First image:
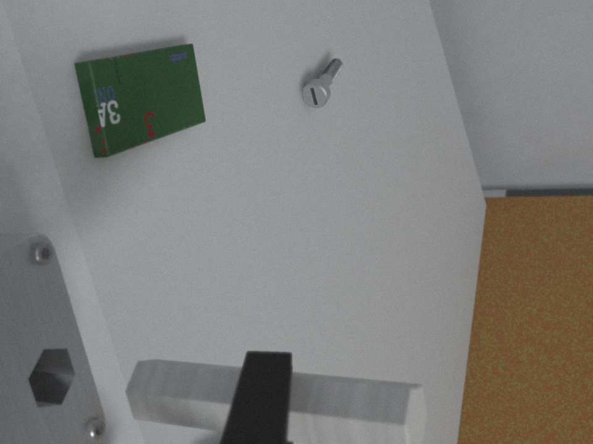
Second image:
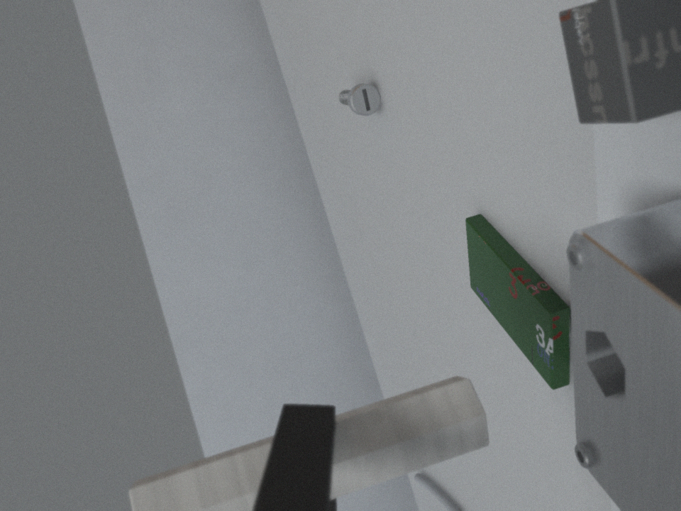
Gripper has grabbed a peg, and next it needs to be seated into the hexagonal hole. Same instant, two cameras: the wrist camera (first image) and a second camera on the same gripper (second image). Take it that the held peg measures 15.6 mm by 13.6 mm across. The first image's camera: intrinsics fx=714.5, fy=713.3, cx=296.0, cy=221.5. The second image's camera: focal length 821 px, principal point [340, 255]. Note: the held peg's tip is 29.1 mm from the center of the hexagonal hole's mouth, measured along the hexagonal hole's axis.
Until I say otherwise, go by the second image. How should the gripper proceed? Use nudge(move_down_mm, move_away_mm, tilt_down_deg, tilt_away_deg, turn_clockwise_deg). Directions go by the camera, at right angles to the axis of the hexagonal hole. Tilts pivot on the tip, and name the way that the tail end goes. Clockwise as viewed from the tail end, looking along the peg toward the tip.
nudge(0.0, -0.1, 0, 0, 1)
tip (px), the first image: [144, 388]
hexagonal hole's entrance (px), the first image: [52, 377]
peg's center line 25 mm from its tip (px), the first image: [234, 398]
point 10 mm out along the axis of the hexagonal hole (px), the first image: [82, 381]
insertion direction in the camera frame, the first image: [-0.90, 0.00, 0.43]
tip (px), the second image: [474, 409]
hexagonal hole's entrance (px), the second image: [604, 365]
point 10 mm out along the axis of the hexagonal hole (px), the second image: [560, 380]
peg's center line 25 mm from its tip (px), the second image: [355, 448]
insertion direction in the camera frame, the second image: [0.95, -0.28, 0.16]
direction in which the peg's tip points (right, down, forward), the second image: [0.95, -0.28, 0.16]
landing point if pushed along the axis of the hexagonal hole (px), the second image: [604, 365]
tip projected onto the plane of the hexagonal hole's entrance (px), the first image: [53, 377]
